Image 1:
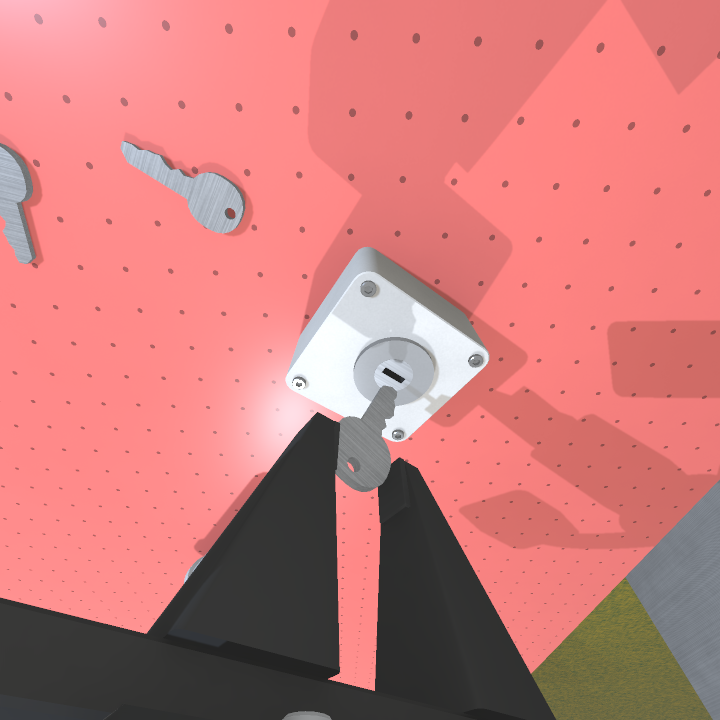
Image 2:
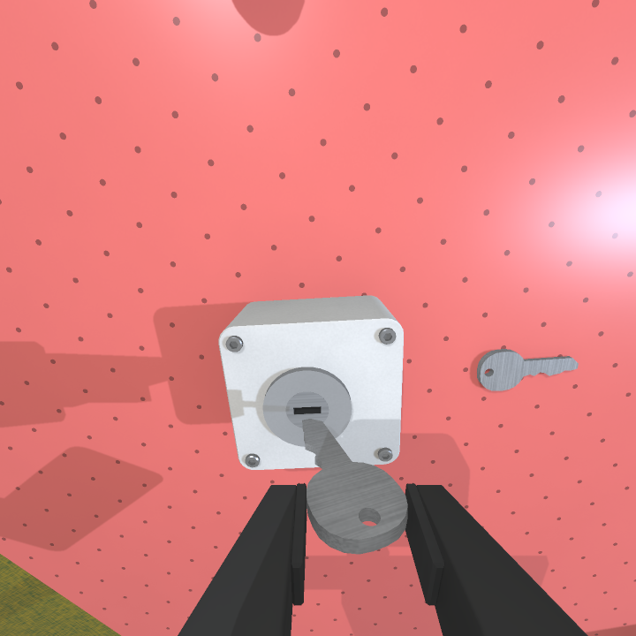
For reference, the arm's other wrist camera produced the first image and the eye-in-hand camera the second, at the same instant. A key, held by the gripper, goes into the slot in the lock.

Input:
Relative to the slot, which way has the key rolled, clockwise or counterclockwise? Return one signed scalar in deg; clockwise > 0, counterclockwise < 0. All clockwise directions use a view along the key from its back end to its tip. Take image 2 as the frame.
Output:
3

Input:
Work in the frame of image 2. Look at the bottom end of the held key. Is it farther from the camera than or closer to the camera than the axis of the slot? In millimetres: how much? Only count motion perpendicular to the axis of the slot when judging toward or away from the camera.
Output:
Closer, 1.3 mm

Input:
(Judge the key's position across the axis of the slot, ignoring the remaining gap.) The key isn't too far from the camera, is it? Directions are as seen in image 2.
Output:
No, it isn't.

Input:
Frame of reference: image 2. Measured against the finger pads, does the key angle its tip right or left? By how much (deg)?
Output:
Left, 20°

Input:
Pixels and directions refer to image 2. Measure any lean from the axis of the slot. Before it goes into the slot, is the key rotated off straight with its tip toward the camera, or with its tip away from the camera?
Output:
It's rotated with its tip away from the camera.
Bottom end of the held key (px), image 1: (393, 390)
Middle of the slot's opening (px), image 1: (393, 375)
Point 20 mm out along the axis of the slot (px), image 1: (398, 411)
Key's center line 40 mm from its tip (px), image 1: (349, 469)
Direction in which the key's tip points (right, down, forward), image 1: [0.36, -0.42, 0.83]
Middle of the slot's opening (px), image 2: (307, 410)
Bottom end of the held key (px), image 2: (306, 422)
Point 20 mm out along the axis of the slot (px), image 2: (304, 455)
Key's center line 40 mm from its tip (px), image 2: (372, 528)
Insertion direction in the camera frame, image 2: [0.00, -0.30, 0.95]
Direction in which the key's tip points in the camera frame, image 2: [-0.34, -0.15, 0.93]
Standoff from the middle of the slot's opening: 7.8 mm
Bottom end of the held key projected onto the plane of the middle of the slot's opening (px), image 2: (307, 407)
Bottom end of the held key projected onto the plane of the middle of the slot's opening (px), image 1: (391, 377)

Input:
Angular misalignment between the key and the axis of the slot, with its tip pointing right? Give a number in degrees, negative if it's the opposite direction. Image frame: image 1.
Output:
20

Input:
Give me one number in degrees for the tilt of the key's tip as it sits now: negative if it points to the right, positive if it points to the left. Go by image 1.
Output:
-20°

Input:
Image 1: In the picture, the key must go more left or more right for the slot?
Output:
More right
